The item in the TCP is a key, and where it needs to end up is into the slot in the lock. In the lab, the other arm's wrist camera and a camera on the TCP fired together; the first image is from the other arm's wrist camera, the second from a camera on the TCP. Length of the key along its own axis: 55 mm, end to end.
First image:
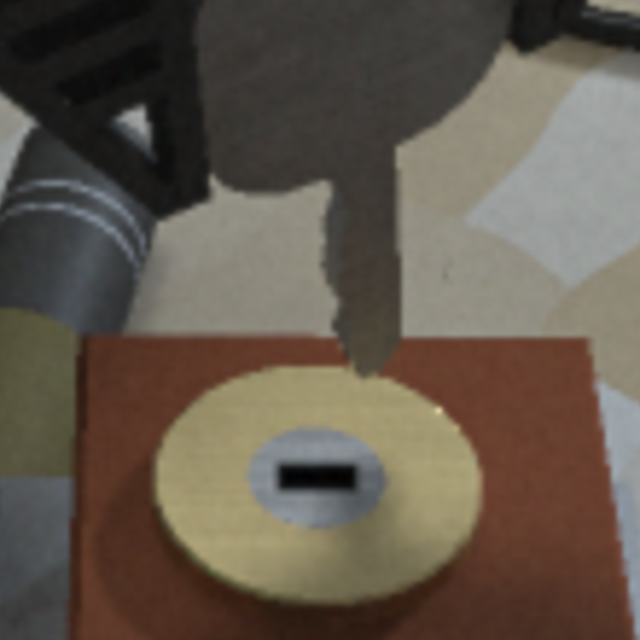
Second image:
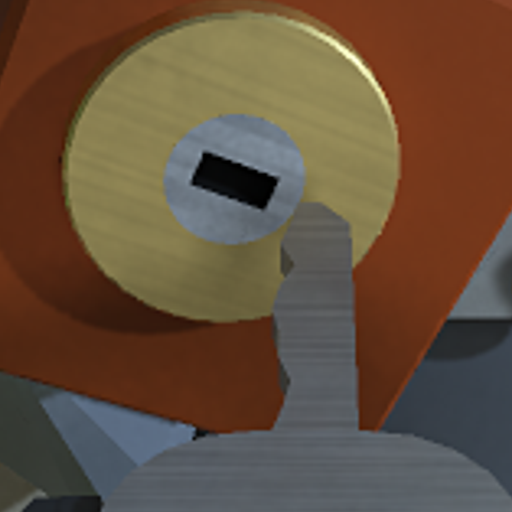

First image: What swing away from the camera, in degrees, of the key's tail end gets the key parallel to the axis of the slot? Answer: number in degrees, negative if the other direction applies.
9
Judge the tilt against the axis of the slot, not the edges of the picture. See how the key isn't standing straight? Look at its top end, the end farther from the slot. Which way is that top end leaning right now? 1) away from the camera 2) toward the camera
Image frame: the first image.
2
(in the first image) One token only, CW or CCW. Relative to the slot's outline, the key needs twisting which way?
CW
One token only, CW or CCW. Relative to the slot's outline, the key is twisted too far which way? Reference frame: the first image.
CCW
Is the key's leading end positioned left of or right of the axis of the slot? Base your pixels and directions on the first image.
right
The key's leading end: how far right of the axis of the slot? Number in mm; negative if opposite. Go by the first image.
3
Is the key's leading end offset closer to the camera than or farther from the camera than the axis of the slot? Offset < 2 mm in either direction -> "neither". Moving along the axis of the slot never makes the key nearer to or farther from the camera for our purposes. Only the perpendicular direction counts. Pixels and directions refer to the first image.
farther
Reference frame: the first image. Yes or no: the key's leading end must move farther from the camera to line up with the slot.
no
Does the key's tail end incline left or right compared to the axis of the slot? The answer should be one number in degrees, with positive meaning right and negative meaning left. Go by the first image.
-5
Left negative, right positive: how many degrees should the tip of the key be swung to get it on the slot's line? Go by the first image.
-5°
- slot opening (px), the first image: [316, 477]
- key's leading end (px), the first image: [363, 365]
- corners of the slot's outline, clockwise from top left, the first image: [275, 463], [356, 463], [358, 491], [276, 490]
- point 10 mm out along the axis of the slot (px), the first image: [322, 397]
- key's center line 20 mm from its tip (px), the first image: [355, 214]
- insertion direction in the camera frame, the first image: [-0.02, 0.62, 0.78]
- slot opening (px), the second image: [234, 181]
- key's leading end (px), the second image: [309, 216]
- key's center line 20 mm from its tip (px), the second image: [309, 374]
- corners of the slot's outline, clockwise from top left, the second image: [204, 150], [280, 178], [264, 210], [189, 183]
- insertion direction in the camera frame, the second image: [-0.16, -0.62, 0.77]
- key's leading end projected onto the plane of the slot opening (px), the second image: [290, 160]
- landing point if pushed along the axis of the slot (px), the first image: [356, 448]
